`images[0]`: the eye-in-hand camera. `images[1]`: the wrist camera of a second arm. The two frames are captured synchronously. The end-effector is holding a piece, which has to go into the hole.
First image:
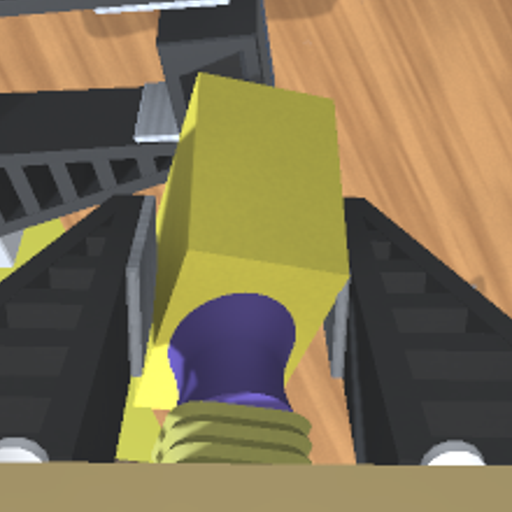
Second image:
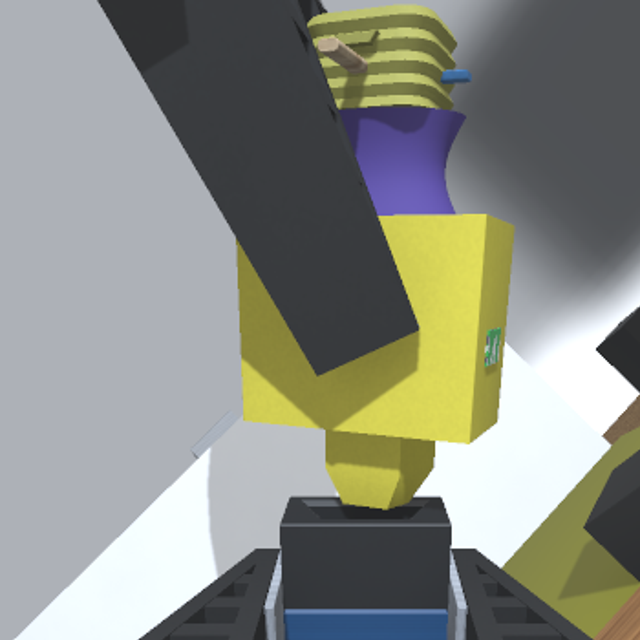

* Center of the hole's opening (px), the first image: (219, 107)
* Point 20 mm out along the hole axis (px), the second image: (365, 395)
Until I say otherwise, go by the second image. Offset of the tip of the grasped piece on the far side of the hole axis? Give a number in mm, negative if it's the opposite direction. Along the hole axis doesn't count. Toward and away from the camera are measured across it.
+3
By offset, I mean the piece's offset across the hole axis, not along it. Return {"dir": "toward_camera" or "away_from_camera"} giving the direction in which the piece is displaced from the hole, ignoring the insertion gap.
{"dir": "away_from_camera"}
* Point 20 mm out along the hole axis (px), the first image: (216, 194)
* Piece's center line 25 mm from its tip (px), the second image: (374, 359)
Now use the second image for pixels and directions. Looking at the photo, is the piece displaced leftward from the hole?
No
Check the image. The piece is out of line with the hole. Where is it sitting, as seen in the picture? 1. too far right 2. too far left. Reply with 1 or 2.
1
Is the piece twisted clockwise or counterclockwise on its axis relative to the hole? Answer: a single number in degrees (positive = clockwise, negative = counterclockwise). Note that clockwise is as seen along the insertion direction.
+22
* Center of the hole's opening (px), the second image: (365, 509)
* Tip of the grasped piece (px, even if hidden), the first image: (235, 112)
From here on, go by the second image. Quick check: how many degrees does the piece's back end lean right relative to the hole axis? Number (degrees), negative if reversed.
+1
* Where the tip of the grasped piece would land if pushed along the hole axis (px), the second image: (370, 504)
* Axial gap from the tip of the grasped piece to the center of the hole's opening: 1 mm
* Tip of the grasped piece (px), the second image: (370, 502)
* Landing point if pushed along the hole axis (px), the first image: (235, 110)
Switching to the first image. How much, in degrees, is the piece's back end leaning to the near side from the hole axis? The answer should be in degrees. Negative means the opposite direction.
-1
